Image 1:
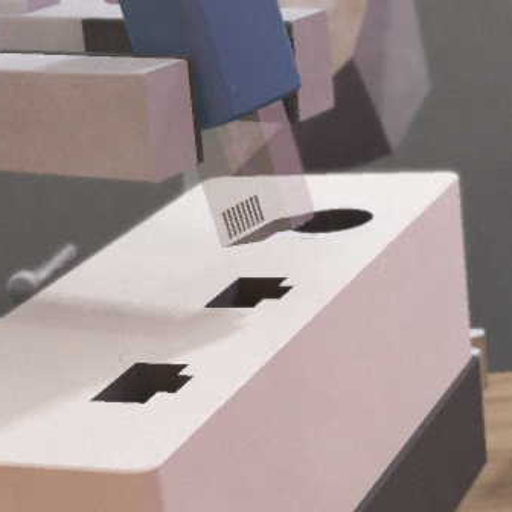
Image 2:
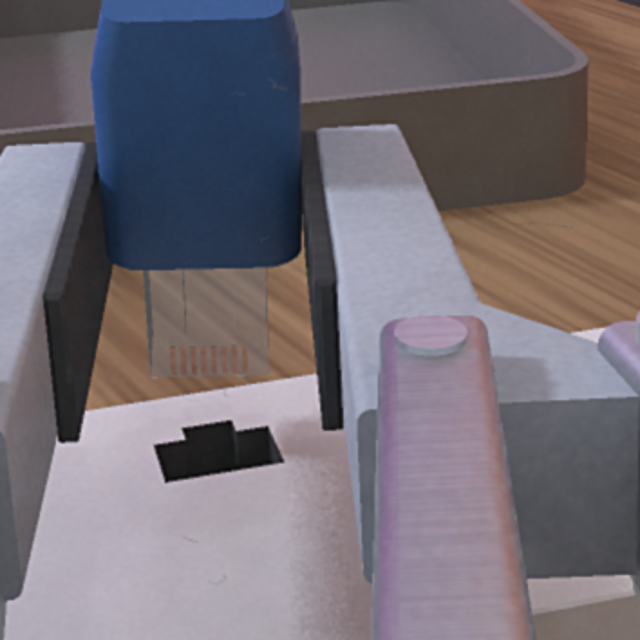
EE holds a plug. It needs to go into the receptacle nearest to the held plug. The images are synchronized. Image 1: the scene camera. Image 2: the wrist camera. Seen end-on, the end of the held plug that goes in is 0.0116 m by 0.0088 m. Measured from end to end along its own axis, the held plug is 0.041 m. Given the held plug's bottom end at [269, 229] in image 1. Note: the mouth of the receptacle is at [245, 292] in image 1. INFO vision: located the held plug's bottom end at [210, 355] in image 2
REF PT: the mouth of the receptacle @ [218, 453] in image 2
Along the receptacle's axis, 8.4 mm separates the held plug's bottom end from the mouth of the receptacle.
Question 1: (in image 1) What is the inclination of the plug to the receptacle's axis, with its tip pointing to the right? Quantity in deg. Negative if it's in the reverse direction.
10
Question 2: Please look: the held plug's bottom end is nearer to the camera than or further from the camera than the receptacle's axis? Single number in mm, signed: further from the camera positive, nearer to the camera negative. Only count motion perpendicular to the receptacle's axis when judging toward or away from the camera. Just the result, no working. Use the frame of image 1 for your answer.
-2
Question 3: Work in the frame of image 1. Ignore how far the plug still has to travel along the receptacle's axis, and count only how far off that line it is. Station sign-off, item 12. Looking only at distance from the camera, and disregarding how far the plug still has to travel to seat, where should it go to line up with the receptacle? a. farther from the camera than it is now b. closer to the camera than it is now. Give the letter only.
a
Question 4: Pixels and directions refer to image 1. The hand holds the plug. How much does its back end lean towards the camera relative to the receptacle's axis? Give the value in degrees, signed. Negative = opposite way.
-6
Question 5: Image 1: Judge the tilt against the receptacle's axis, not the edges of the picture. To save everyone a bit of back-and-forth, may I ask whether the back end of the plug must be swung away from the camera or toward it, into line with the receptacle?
Toward
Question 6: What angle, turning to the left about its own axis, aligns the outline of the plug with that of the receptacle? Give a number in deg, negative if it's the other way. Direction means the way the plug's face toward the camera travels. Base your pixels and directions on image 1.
-13
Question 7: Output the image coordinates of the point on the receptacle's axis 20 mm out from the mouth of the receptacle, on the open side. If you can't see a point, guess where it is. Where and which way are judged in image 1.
[227, 138]
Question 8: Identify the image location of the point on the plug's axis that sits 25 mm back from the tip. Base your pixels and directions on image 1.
[209, 33]
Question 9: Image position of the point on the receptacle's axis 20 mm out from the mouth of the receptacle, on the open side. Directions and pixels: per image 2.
[205, 271]
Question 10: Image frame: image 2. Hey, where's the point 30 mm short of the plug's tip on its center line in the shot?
[198, 100]
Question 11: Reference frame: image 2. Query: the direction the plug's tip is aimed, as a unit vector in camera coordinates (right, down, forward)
[0.04, 0.87, 0.49]
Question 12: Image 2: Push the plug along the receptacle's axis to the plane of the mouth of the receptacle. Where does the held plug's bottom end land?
[215, 428]
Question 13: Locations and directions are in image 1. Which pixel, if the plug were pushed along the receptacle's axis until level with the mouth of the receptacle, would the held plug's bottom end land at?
[276, 294]
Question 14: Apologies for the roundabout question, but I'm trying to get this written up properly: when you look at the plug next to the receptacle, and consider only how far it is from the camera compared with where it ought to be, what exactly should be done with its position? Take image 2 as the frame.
Move it closer to the camera
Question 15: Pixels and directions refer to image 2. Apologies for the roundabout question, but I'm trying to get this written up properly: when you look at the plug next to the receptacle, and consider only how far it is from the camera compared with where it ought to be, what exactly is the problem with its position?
It's too far from the camera
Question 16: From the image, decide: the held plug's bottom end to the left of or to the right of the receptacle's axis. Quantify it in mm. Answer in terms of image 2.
0 mm
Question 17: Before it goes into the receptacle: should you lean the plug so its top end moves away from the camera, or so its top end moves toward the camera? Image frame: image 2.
away
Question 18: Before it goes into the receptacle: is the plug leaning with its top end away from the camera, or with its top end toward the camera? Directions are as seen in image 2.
toward
